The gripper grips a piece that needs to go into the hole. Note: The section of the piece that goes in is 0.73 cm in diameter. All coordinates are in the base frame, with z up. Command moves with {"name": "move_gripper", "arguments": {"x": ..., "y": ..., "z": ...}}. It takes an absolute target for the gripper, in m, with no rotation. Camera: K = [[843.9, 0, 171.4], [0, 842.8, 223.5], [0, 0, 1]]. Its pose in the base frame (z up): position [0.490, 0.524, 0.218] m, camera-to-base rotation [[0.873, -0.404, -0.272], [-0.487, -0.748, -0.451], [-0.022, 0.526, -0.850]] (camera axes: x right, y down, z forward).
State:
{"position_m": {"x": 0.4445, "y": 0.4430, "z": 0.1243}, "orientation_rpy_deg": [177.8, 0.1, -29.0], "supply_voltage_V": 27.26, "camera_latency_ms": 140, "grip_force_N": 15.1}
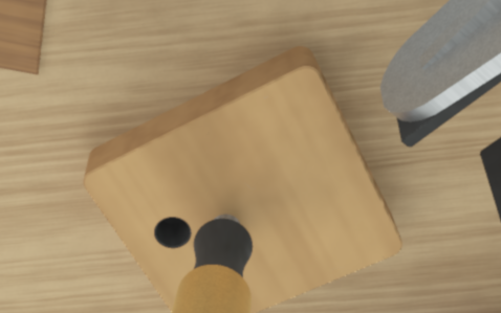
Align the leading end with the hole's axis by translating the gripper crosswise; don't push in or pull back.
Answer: {"name": "move_gripper", "arguments": {"x": 0.4328, "y": 0.4473, "z": 0.1243}}
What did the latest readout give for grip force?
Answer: 15.1 N
